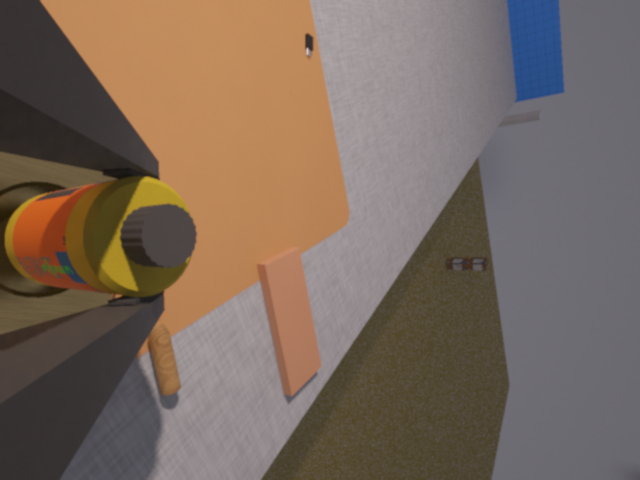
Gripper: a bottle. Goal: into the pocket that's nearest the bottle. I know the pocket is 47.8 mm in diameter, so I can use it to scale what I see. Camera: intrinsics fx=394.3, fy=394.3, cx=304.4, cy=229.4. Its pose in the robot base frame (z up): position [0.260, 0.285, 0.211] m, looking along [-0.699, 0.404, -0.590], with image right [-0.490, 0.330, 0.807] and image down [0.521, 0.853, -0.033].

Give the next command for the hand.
It's lined up and straight, so push it straight in.
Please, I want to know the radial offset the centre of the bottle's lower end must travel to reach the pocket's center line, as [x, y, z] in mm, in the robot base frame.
[1.1, -1.0, 0.0]
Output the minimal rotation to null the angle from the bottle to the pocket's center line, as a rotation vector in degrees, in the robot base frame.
[0, 0, 0]
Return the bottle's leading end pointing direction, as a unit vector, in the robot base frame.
[0.00, 0.00, -1.00]
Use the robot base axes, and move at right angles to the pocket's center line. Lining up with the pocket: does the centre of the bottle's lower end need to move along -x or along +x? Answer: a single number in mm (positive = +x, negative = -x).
1.1
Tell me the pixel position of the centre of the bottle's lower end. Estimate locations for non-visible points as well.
(58, 239)
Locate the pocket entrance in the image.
(43, 239)
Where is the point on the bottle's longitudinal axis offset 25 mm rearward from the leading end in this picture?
(86, 238)
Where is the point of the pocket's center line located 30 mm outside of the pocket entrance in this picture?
(74, 237)
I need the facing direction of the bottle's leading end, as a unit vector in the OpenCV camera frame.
[-0.81, 0.03, 0.59]
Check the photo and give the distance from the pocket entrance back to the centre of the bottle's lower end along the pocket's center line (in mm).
11.8
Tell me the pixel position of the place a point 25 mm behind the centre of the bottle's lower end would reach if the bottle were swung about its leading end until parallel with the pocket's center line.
(86, 238)
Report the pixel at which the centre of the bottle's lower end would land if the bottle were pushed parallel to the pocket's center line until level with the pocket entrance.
(47, 239)
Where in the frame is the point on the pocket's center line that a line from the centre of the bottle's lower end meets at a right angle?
(54, 238)
